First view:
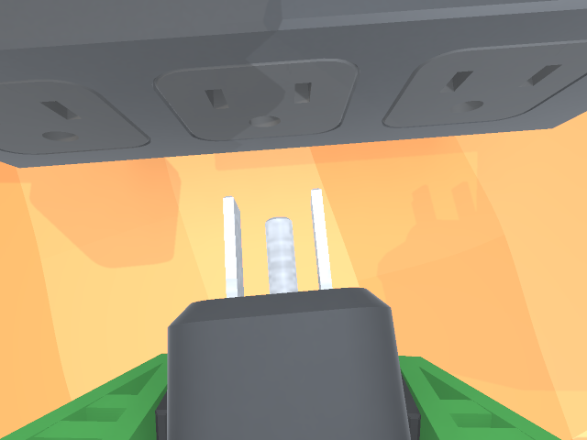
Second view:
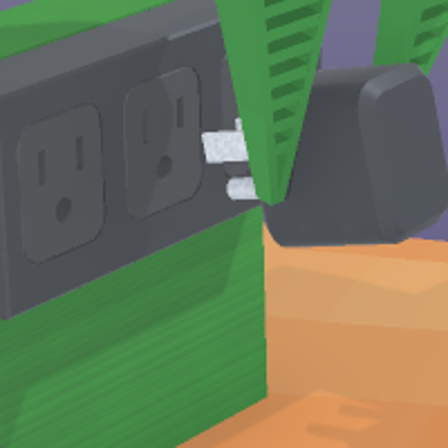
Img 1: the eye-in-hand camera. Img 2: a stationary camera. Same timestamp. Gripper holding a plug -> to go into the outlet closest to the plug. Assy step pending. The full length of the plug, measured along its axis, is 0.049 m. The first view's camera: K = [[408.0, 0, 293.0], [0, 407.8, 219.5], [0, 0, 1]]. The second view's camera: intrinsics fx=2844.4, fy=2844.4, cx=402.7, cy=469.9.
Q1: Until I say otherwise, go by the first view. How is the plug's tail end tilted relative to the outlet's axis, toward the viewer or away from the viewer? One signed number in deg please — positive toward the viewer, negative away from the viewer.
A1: 11
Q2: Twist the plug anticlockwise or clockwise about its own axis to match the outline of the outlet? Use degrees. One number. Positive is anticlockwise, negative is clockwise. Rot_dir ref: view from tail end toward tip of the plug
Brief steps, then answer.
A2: Across its tip, its midline runs from [232, 213] to [319, 205]
Matched to the outlet, that would run from [232, 212] to [319, 205]
So it's rolled about 1° anticlockwise
=> -1
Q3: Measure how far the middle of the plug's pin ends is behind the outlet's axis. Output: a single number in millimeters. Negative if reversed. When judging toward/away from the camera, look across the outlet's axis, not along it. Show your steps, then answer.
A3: The first view: tip at [276, 209], outlet at [262, 109]
The second view: tip at [226, 162], outlet at [163, 142]
Let g be the gap along the axis, d the offset away from the first view's camera, and s the offset to the right in the first view
s ≈ 1.0 mm
In the first view it looks 15.9 mm out along the axis: 0.93 g + 0.36 d = 15.9
In the second view it looks 1.9 mm across the axis (down is positive): 0.95 d - 0.31 s = 1.9
Solving: g = 16.2 mm, d = 2.3 mm
=> 2.3
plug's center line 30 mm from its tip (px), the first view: [290, 409]
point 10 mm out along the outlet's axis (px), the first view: [266, 169]
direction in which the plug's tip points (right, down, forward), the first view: [-0.08, -0.95, 0.29]
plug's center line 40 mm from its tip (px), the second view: [379, 154]
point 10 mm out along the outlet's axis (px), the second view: [200, 149]
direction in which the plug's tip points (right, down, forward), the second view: [-0.83, -0.02, 0.55]
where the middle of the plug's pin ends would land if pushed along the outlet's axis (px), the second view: [166, 152]
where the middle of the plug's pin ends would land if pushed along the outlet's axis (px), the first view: [269, 114]
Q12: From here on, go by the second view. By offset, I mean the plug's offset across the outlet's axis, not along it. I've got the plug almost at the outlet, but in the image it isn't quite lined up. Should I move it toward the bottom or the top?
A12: top
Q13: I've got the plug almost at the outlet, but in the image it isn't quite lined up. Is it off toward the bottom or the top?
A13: bottom
